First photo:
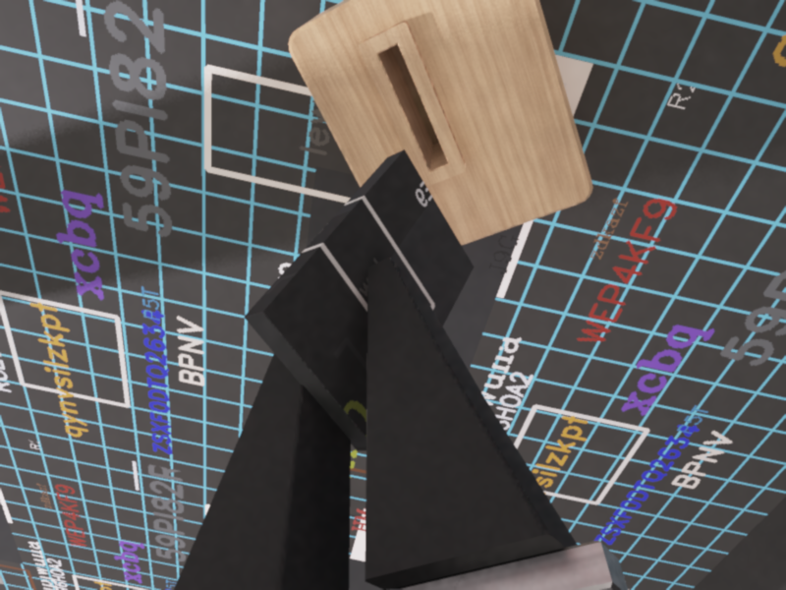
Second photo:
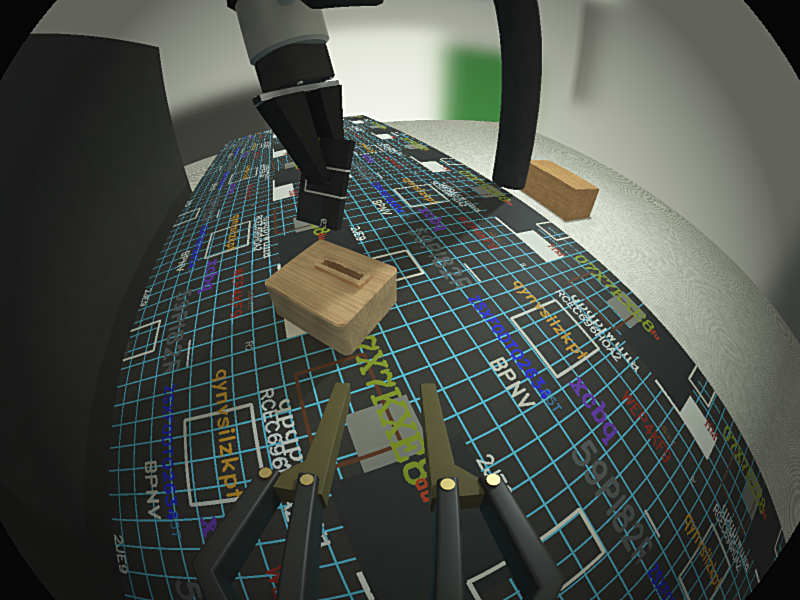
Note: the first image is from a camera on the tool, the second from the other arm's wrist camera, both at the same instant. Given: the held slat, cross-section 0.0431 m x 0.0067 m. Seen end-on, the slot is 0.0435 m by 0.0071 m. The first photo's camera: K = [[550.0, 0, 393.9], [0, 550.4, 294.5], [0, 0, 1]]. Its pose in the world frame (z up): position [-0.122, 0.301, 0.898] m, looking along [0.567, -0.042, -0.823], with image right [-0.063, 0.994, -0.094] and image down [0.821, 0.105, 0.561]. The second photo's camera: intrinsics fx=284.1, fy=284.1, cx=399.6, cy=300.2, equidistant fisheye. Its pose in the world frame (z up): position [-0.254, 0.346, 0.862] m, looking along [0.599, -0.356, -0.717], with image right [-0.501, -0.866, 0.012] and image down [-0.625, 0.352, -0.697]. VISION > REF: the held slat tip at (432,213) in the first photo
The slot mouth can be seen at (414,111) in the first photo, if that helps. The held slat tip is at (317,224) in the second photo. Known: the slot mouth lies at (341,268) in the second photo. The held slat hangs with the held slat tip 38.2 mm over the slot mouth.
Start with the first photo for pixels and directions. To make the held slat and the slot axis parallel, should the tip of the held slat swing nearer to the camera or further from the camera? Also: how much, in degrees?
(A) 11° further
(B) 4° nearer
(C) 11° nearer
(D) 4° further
A

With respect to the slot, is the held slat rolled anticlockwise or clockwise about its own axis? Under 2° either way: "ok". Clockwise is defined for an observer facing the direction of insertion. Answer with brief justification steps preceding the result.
Across its tip, its midline runs from (396,153) to (465,268)
Matched to the slot, that would run from (403,150) to (458,270)
So it's rolled about 7° anticlockwise
Final answer: anticlockwise

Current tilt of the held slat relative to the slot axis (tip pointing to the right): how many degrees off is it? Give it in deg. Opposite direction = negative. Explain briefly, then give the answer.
Tip at (432,213)
50 mm back along its center line: (358,322)
If it were straight, that would be at (424,309)
The difference has a component of 64.0 px to the left
At about 4.21 px/mm, that's 64.0 / 4.21 = 15.2 mm
Its back end leans asin(15.2 / 50) = 18° that way, so its tip points to the right
Final answer: 18

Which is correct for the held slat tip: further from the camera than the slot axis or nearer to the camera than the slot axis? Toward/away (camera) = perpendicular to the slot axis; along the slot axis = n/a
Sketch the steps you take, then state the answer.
The first photo: tip at (432,213), slot at (414,111)
The second photo: tip at (317,224), slot at (341,268)
Let g be the gap along the axis, d the offset away from the first photo's camera, and s the offset to the right in the first photo
s ≈ 10.3 mm
In the first photo it looks 27.6 mm out along the axis: 0.28 g + 0.96 d - 0.09 s = 27.6
In the second photo it looks 39.8 mm out along the axis: 0.78 g + 0.61 d - 0.14 s = 39.8
Solving: g = 38.4 mm, d = 18.5 mm
Final answer: further
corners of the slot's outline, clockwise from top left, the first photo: (377,54), (397,44), (448,163), (430,171)
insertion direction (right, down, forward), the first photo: [0.09, -0.56, 0.82]
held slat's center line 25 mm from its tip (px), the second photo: (321,195)
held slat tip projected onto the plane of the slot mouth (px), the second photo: (324,260)
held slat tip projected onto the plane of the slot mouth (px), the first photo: (436,167)

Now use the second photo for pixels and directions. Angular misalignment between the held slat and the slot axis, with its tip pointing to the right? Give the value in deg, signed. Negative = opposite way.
-15

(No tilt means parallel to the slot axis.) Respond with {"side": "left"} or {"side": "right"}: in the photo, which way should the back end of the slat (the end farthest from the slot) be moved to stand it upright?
{"side": "left"}
